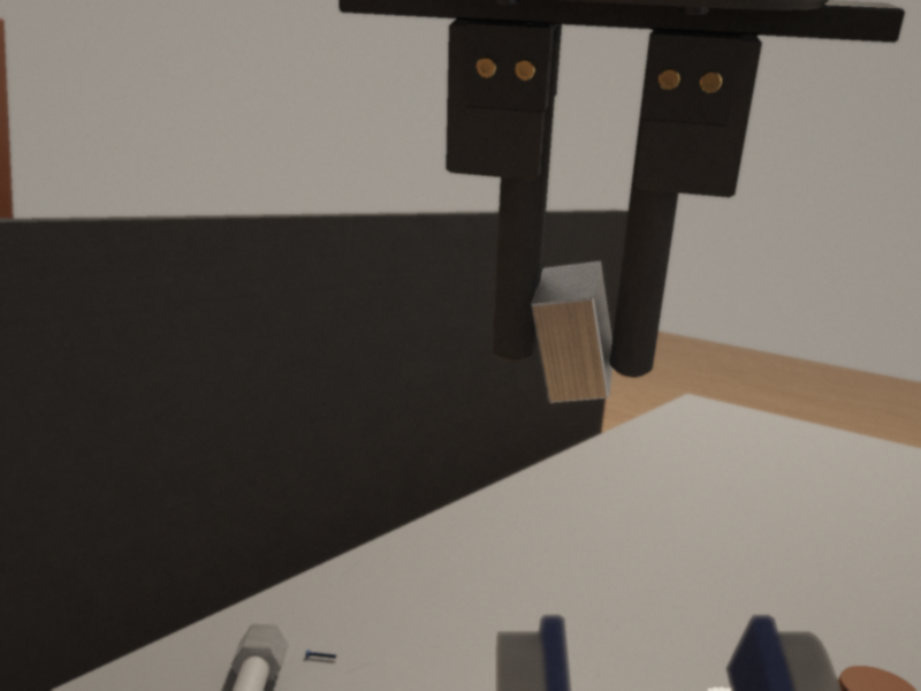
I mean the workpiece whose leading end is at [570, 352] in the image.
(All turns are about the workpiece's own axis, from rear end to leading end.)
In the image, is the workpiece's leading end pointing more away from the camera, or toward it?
toward
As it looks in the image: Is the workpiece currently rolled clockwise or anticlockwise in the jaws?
anticlockwise
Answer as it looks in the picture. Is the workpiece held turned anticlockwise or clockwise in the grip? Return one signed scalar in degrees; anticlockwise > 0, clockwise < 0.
14
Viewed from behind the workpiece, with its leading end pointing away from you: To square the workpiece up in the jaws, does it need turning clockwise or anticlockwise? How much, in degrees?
anticlockwise, 14°
